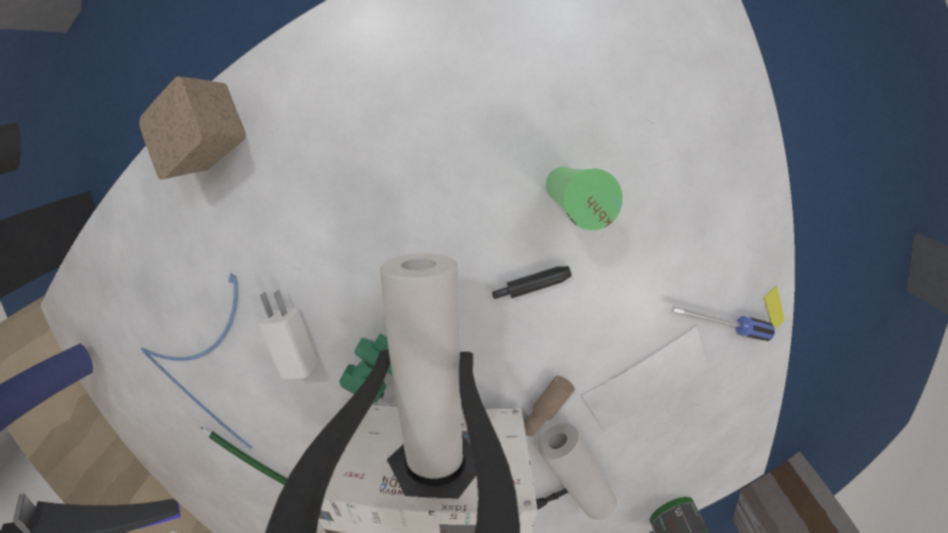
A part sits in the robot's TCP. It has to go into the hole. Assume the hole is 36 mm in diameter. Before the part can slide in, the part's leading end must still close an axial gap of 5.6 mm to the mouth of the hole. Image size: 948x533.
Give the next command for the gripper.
It's lined up and straight, so slide it straight in.

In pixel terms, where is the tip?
(434, 456)

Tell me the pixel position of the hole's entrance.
(435, 462)

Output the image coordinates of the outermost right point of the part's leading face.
(462, 454)

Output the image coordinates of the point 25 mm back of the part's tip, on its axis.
(431, 430)

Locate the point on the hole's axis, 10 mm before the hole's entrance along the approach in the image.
(433, 452)

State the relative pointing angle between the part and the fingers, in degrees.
90°

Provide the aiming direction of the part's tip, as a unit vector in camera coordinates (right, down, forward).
[0.00, 0.94, 0.33]

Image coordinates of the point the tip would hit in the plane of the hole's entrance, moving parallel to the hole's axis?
(435, 462)
